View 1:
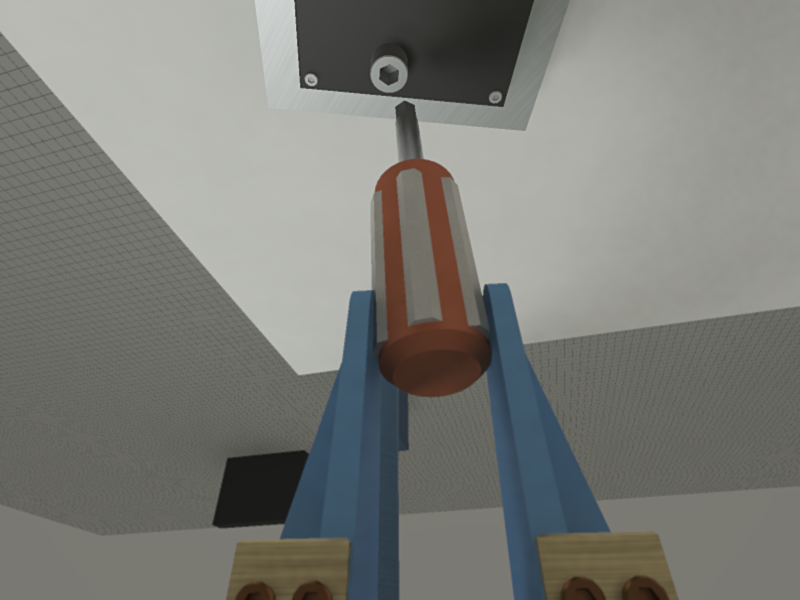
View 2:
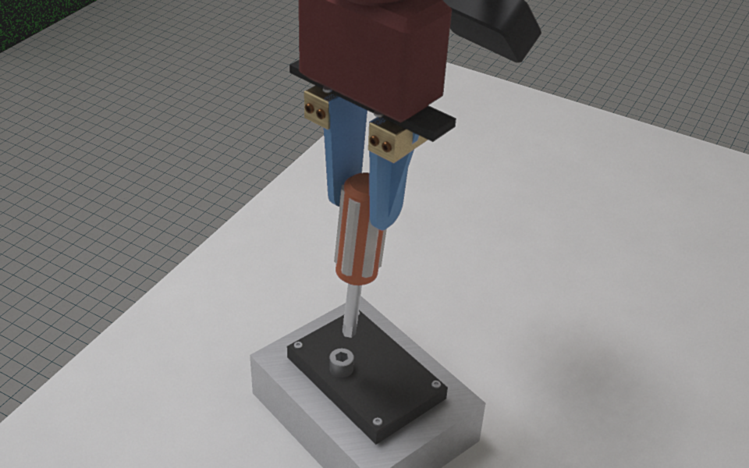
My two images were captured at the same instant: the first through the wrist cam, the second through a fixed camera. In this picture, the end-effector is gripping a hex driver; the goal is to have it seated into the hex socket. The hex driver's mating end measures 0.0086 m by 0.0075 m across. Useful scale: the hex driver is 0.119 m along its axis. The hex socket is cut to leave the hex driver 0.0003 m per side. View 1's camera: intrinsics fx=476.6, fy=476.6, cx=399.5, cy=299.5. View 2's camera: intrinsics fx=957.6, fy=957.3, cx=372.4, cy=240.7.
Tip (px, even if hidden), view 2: (348, 333)
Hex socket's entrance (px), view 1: (389, 75)
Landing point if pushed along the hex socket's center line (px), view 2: (348, 362)
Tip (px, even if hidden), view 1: (405, 110)

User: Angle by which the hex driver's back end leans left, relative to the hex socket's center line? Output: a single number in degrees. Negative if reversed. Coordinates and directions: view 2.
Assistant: -4

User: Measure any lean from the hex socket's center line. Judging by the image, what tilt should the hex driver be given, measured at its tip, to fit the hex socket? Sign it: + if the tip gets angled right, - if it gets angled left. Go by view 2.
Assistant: 4°
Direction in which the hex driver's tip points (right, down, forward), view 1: [-0.05, -0.75, 0.66]
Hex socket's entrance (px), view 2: (341, 356)
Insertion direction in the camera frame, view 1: [0.00, -0.78, 0.62]
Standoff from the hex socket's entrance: 26.9 mm
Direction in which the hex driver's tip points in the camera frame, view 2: [-0.10, 0.76, 0.64]
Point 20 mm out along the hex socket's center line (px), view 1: (388, 100)

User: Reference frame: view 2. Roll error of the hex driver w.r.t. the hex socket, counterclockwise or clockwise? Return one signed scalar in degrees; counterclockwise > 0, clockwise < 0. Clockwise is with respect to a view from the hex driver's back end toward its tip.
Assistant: 10

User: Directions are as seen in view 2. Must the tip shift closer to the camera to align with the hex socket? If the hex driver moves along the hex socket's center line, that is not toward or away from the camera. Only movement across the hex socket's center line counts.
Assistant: No
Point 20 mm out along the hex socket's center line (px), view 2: (342, 335)

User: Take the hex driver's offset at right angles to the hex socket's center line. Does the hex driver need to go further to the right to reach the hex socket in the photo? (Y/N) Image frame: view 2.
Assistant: N
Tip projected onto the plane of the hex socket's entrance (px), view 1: (404, 75)
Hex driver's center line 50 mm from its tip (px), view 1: (414, 188)

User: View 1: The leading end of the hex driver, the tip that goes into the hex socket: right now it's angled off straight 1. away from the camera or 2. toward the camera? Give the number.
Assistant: 1

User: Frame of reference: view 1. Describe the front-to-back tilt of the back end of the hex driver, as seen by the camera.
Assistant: Leaning toward the camera
